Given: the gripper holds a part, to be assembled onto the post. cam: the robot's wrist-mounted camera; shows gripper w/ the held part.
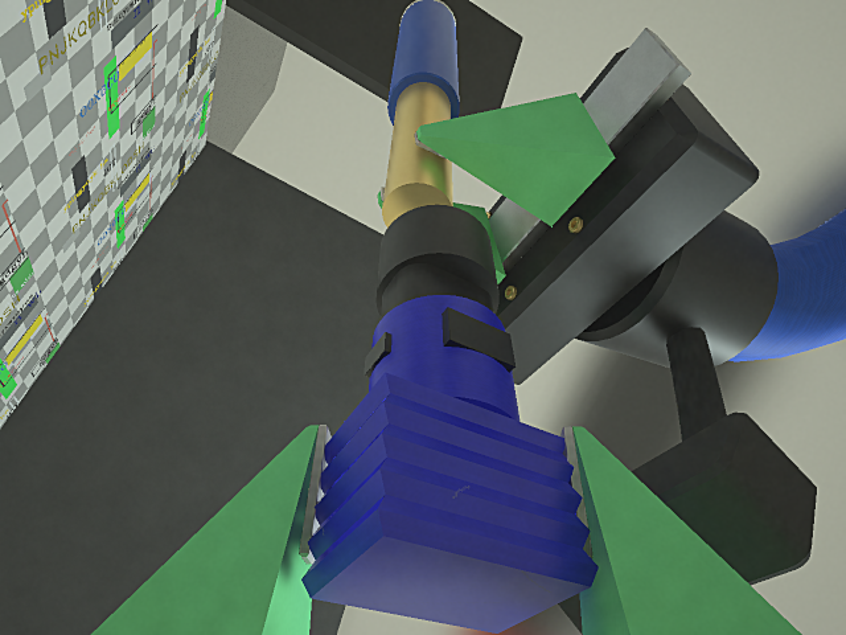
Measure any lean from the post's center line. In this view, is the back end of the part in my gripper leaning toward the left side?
No

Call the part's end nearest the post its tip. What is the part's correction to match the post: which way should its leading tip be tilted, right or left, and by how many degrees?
Right, 2 degrees

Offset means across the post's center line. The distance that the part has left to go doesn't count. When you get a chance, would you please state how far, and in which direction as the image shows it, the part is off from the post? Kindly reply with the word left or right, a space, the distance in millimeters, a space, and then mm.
right 5.5 mm

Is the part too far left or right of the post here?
right
